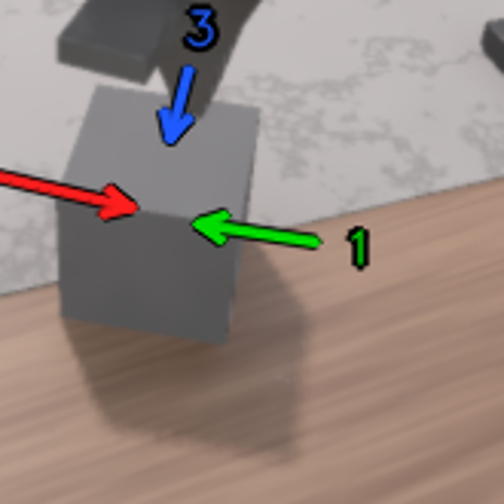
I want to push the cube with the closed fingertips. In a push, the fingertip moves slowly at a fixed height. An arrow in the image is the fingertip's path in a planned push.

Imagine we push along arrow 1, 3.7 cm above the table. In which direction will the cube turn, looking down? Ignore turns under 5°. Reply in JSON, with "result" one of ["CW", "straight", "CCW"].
{"result": "CW"}
